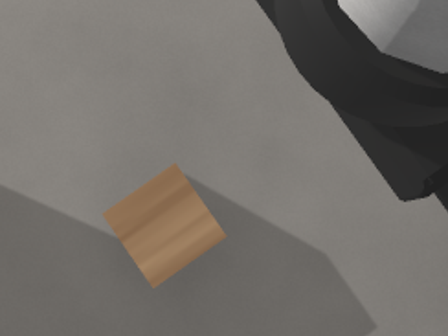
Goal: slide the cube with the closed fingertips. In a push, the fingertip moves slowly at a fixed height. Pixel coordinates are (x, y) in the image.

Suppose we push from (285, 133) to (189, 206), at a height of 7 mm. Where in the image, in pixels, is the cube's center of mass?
(163, 226)

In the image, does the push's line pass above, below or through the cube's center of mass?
Through it

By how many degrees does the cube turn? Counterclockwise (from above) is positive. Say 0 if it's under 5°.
0
